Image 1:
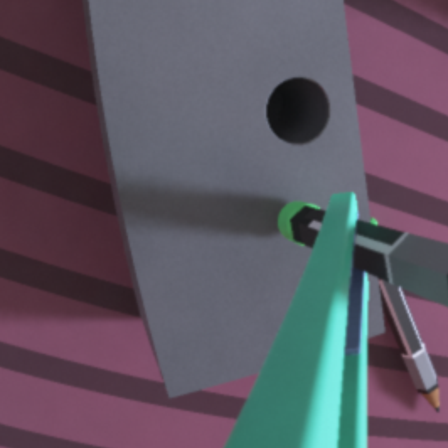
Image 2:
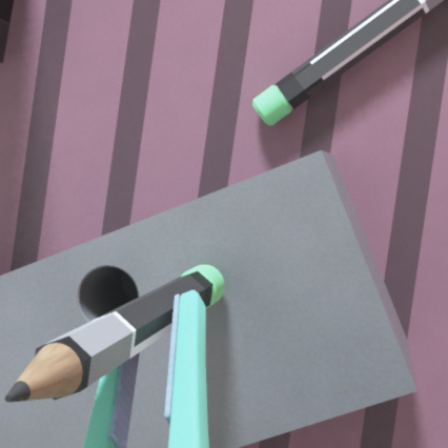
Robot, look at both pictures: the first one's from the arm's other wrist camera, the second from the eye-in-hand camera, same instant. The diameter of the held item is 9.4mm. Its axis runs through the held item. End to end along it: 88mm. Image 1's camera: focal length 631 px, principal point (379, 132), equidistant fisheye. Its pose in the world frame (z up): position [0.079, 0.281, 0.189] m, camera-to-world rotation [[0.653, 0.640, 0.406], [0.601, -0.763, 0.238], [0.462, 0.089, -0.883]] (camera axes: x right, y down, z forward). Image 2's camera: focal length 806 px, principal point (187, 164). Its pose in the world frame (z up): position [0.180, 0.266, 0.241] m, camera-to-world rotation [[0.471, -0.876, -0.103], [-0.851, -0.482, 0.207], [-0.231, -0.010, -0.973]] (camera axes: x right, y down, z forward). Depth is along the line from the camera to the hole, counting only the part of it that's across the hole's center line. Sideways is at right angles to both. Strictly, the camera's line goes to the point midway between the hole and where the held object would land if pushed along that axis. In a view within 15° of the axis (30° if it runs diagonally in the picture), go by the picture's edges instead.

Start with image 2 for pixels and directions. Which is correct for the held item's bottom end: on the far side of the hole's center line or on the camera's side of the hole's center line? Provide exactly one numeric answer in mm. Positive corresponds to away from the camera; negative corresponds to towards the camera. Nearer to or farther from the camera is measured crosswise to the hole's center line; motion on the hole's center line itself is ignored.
-24
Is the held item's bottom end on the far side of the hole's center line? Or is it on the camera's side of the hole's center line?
Camera's side
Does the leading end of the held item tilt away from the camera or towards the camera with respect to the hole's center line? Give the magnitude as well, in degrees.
6 degrees towards
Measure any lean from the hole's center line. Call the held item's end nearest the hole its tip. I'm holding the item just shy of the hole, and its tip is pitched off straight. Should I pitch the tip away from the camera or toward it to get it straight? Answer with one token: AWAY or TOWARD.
AWAY
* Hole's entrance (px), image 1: (298, 110)
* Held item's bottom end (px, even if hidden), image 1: (295, 220)
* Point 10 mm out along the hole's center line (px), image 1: (314, 113)
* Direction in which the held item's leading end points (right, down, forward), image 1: [-0.44, 0.01, 0.90]
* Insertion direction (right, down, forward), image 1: [-0.46, -0.09, 0.88]
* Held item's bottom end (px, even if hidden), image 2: (206, 284)
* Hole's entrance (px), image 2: (108, 297)
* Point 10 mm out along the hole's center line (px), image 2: (94, 304)
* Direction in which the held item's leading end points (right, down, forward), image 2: [0.32, -0.03, 0.95]
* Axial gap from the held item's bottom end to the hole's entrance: 2 mm
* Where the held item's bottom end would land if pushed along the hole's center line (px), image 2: (207, 283)
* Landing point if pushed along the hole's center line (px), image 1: (293, 219)
